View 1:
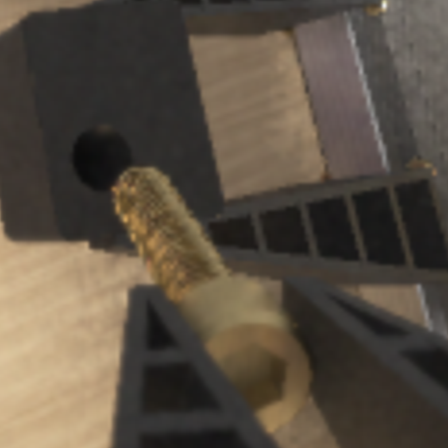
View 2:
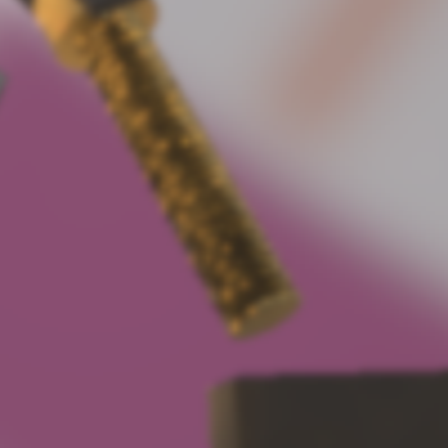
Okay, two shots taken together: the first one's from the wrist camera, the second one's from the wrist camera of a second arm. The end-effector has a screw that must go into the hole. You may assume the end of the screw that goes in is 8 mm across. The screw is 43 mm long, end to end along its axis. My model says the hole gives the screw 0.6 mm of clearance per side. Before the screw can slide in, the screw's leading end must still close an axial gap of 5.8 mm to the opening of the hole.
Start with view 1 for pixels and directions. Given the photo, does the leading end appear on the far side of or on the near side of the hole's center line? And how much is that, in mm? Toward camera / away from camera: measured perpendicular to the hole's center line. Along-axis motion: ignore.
2.3 mm to the far side
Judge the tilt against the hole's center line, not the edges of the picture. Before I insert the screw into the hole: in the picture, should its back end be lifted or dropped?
Lifted
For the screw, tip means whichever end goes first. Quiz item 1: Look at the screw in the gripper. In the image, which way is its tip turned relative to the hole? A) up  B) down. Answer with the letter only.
A
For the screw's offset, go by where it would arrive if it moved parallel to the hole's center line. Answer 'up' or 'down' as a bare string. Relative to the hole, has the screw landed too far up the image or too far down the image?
down
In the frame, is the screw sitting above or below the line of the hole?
Below
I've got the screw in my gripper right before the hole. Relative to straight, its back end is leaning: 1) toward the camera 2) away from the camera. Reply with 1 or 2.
1
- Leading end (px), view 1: [141, 192]
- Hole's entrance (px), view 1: [102, 158]
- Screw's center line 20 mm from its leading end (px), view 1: [181, 261]
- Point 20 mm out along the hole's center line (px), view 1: [165, 145]
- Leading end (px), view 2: [267, 320]
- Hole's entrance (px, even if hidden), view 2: [323, 382]
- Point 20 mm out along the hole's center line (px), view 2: [308, 176]
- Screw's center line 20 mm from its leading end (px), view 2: [173, 151]
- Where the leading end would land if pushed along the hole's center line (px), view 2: [271, 382]
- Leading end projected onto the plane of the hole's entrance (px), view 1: [124, 194]
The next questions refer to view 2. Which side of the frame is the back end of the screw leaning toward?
Left
